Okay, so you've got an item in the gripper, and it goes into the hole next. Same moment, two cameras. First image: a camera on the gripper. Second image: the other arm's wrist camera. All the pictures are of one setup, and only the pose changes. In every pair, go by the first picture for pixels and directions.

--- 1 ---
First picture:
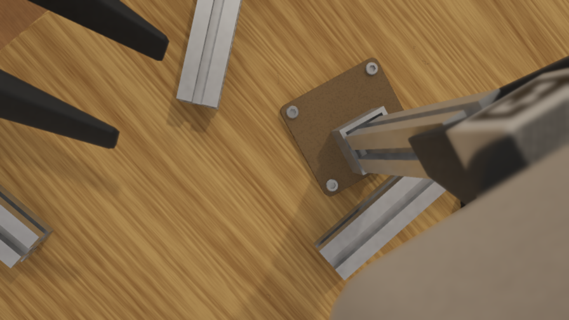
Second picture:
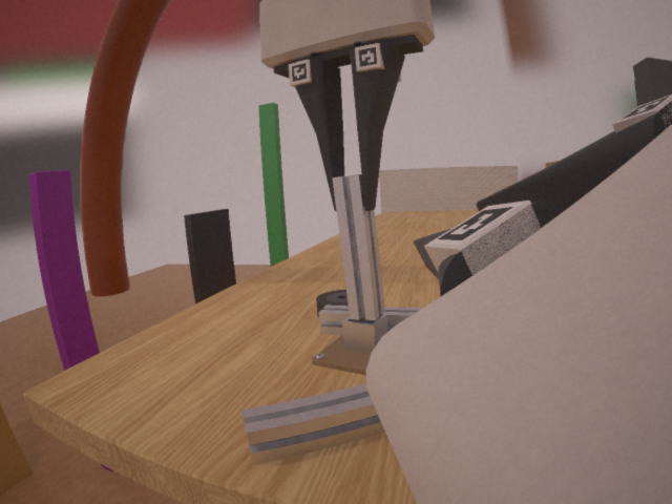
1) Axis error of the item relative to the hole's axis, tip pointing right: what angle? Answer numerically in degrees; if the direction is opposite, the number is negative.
-4
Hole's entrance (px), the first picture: (373, 140)
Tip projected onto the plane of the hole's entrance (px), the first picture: (371, 144)
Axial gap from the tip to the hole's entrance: 1.9 mm

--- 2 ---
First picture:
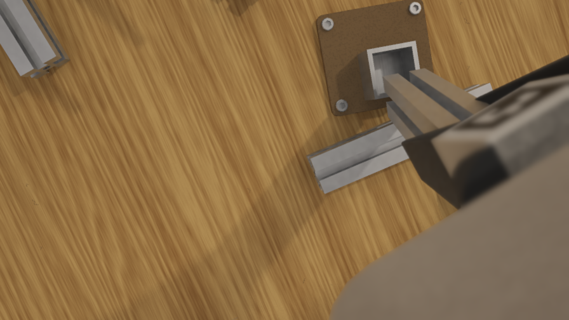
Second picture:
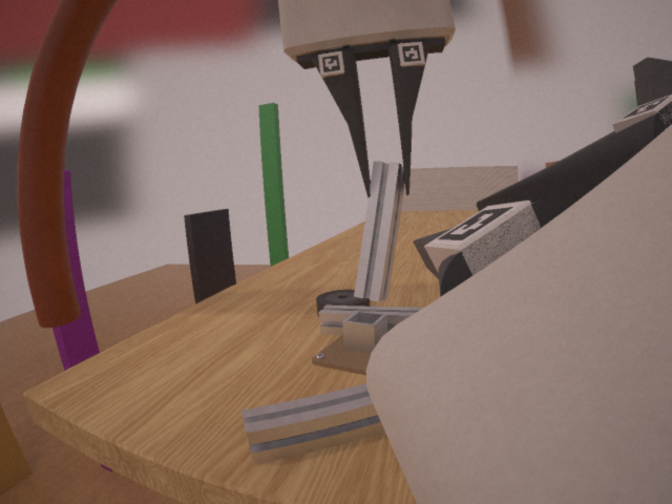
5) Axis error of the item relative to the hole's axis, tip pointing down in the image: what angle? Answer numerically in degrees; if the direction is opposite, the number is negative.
-11
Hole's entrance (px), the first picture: (395, 70)
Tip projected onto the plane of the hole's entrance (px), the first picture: (398, 93)
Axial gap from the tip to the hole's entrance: 12.0 mm

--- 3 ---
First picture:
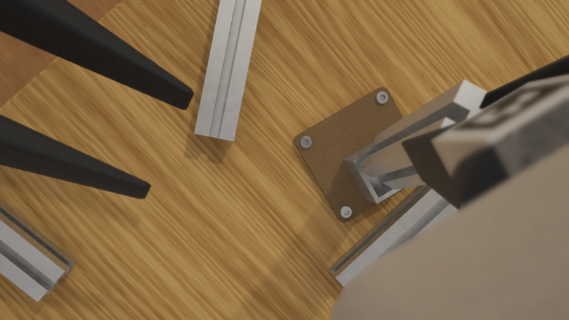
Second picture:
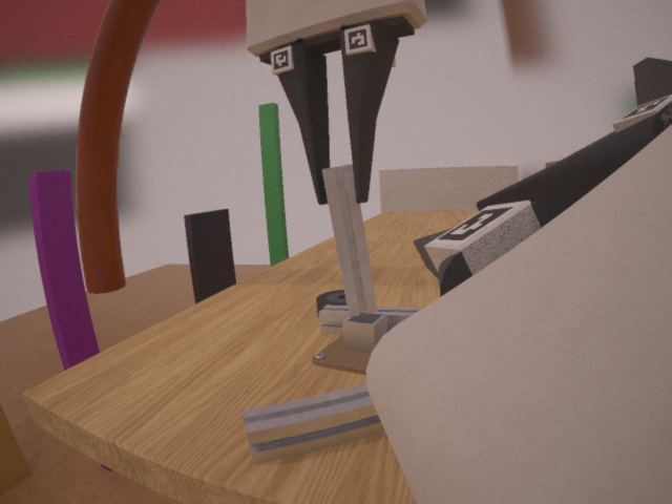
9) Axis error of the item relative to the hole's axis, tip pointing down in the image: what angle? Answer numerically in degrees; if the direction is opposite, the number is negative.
8
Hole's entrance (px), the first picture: (386, 170)
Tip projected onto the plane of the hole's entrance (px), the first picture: (381, 161)
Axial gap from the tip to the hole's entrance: 8.8 mm

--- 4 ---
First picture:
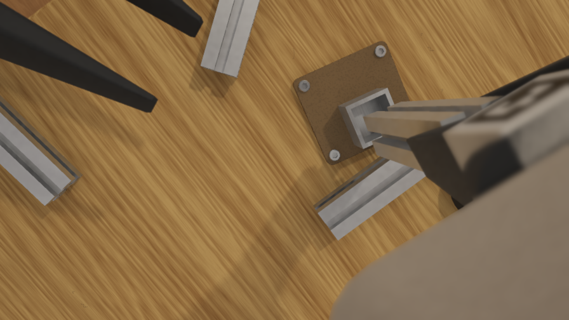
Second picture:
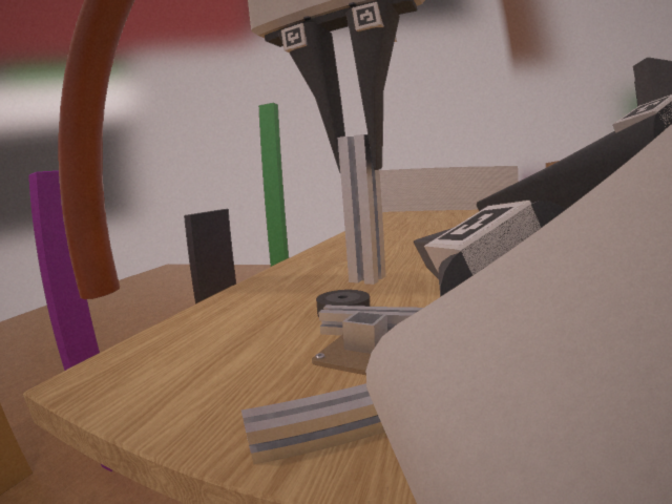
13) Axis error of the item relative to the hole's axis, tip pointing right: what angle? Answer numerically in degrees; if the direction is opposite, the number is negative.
1
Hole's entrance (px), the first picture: (375, 118)
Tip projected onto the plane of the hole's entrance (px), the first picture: (373, 125)
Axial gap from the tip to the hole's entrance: 28.9 mm
